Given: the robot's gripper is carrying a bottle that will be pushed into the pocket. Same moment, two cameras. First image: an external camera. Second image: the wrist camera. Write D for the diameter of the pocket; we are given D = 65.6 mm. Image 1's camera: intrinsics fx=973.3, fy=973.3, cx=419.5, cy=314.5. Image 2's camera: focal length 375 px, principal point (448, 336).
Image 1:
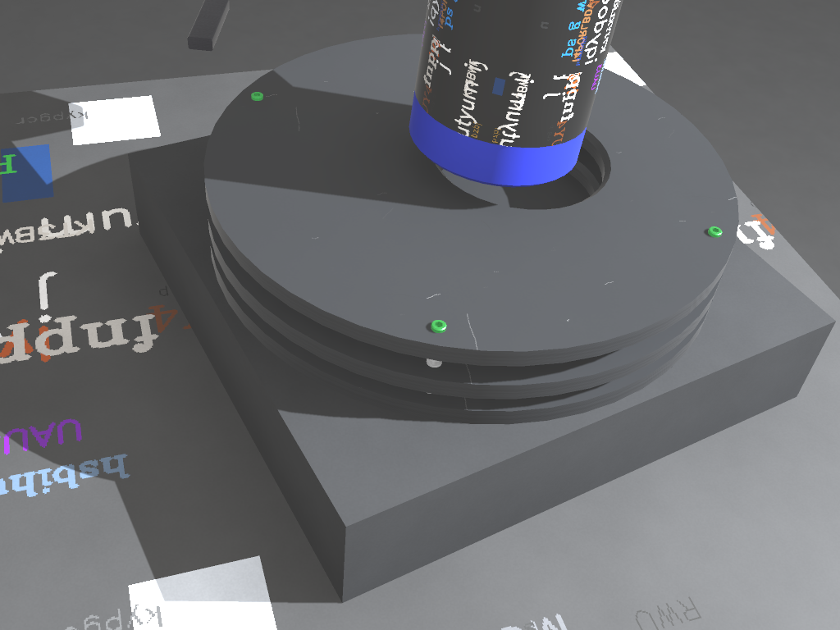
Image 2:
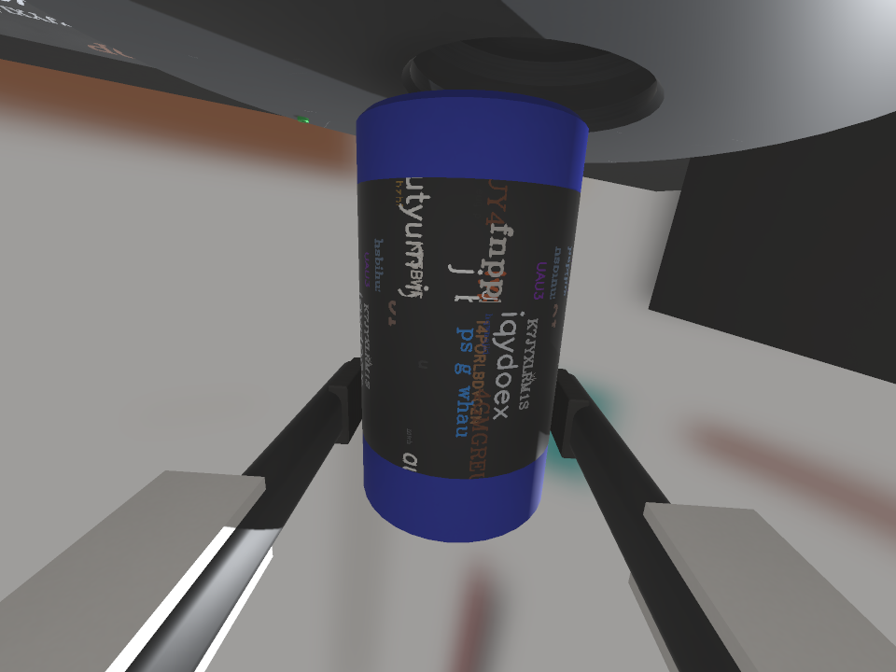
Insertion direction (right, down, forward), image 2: [0.12, -0.95, -0.28]
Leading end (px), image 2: (471, 127)
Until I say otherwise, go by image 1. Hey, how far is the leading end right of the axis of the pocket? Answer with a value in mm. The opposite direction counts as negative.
-11.1
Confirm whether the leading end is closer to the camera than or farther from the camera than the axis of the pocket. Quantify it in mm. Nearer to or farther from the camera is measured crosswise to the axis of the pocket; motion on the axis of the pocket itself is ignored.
Closer, 9.1 mm
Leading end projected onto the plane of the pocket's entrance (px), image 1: (489, 162)
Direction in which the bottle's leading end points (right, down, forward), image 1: [-0.14, 0.75, 0.64]
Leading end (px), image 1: (493, 142)
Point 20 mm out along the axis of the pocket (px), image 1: (529, 108)
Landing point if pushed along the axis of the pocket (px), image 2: (475, 91)
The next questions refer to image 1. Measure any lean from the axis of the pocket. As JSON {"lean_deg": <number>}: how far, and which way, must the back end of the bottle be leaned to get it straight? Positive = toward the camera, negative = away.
{"lean_deg": 4}
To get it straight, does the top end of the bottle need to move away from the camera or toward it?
Toward
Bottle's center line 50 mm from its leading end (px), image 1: (521, 14)
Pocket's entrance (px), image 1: (520, 154)
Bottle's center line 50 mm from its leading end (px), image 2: (461, 302)
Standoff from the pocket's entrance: 9.2 mm
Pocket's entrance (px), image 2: (525, 99)
